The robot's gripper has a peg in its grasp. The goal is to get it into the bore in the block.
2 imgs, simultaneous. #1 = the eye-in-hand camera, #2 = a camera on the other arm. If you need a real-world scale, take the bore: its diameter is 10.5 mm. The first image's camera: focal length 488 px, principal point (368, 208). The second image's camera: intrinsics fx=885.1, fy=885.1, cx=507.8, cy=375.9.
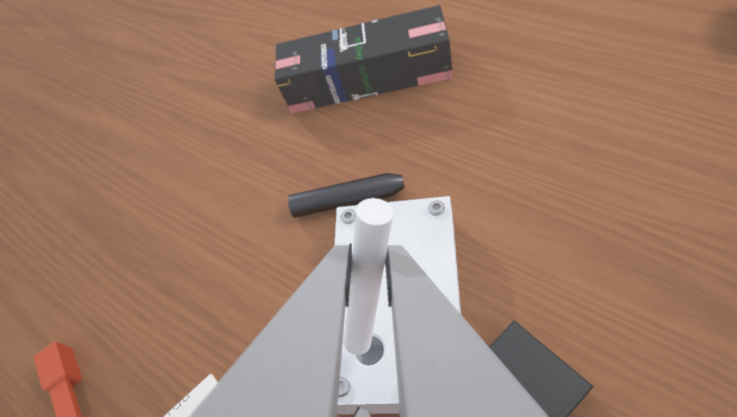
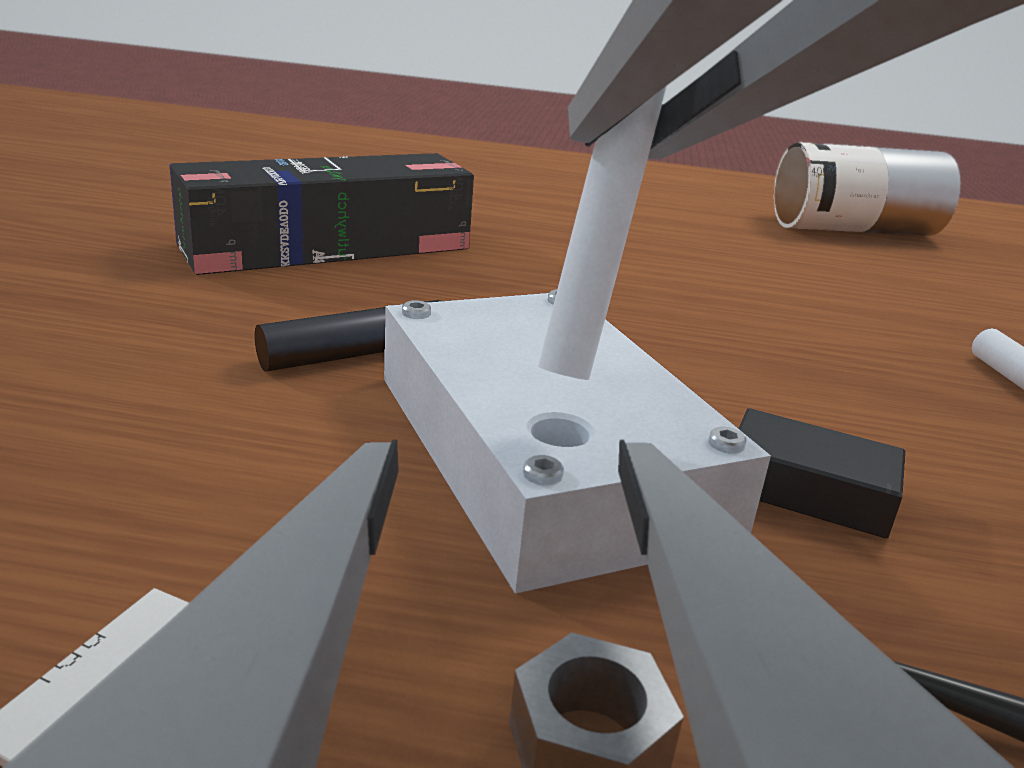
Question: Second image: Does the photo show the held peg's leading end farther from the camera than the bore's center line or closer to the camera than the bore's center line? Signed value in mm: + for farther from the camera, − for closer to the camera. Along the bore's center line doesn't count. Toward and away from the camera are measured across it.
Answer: -1.4

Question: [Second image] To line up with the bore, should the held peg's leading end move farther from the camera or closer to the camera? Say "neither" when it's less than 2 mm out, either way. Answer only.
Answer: neither

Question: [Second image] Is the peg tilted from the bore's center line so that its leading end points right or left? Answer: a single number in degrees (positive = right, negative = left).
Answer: -7

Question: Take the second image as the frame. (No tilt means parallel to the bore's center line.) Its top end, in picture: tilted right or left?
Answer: right

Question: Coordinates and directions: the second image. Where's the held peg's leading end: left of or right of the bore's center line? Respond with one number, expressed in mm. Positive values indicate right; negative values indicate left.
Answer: -0.7

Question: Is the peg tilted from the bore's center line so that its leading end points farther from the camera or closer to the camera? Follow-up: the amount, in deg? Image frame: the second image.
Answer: 21° closer

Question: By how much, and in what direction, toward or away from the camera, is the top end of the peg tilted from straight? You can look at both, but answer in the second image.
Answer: 21° away from the camera
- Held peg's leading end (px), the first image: (357, 342)
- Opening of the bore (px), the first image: (368, 349)
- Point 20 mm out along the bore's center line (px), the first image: (355, 332)
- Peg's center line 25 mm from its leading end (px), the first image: (363, 298)
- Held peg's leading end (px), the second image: (563, 372)
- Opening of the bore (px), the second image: (560, 429)
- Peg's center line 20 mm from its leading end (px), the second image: (593, 257)
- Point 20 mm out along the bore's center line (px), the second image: (573, 325)
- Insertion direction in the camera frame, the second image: [-0.08, 0.89, 0.45]
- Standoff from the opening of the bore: 11.8 mm
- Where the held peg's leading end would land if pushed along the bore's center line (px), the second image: (556, 432)
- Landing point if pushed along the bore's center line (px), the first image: (365, 352)
